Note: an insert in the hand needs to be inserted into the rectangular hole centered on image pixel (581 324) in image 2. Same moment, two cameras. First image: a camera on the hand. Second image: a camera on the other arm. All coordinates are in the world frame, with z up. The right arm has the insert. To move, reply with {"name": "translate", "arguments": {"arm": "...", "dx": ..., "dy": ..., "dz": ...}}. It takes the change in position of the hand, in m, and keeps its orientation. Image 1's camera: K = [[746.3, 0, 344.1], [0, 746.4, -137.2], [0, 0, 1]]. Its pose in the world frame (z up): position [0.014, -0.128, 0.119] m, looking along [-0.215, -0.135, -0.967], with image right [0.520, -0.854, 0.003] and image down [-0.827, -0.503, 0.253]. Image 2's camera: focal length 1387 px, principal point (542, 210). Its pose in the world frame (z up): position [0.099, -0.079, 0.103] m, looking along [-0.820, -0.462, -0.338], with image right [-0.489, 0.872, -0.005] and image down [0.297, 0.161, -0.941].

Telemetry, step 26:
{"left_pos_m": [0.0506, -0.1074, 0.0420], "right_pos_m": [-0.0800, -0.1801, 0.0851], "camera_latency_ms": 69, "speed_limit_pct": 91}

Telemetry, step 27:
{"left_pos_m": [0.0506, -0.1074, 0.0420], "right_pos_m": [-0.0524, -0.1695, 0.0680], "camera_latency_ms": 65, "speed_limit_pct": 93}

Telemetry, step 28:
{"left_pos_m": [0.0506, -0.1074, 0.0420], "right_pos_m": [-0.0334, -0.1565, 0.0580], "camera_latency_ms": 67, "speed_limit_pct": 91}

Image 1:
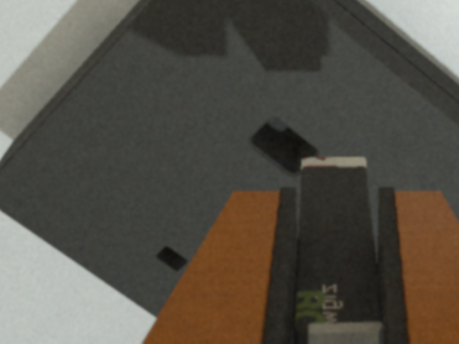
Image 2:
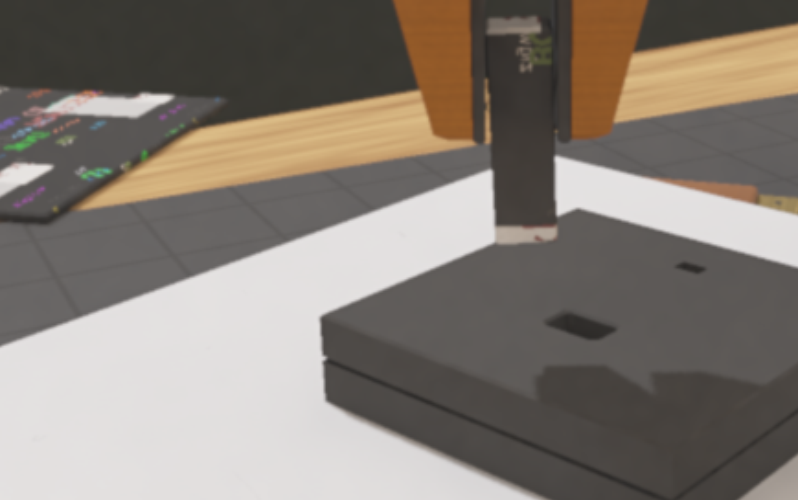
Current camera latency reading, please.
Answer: 67 ms
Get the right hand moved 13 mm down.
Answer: {"name": "translate", "arguments": {"arm": "right", "dx": 0.0000, "dy": 0.0000, "dz": -0.0130}}
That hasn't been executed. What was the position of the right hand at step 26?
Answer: [-0.0800, -0.1801, 0.0851]
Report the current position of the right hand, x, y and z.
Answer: [-0.0334, -0.1565, 0.0580]
